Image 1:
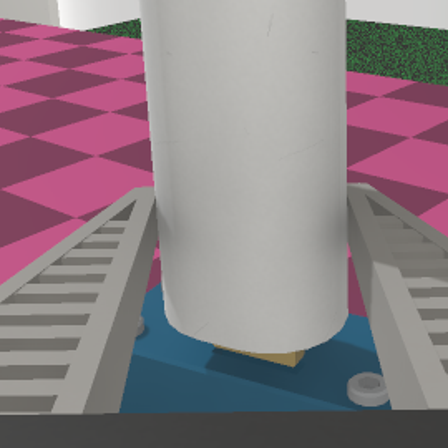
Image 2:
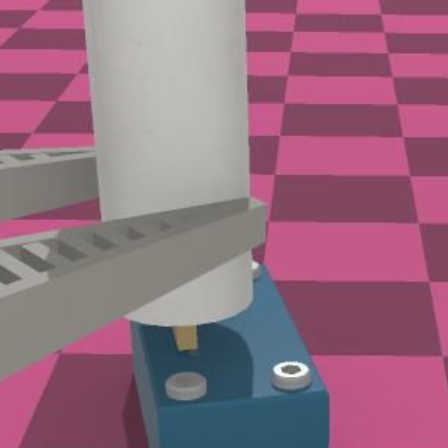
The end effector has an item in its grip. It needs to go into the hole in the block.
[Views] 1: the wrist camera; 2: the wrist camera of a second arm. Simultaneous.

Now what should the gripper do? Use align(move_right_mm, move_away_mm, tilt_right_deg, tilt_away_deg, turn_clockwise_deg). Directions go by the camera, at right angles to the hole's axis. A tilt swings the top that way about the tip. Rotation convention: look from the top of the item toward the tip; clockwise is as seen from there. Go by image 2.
align(0.0, 0.0, 0, 0, 0)
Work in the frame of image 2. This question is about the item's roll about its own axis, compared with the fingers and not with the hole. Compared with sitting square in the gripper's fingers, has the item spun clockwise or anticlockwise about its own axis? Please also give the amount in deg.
29° clockwise
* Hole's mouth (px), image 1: (257, 357)
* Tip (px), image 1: (257, 352)
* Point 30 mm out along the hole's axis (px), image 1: (250, 196)
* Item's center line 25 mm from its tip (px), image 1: (251, 219)
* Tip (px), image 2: (182, 331)
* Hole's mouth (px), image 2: (182, 336)
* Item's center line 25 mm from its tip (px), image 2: (174, 201)
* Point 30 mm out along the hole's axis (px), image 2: (173, 179)
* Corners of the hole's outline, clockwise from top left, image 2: (166, 318), (187, 317), (199, 355), (177, 357)
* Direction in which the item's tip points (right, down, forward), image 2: [-0.01, 0.88, 0.47]
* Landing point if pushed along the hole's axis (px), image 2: (182, 336)
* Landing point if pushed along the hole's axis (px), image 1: (257, 357)
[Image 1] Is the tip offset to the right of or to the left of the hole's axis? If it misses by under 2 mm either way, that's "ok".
ok
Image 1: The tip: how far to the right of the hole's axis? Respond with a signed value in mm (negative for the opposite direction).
0.0
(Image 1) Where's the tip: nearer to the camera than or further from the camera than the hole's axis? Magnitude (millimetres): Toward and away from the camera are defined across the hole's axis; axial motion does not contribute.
0.0 mm
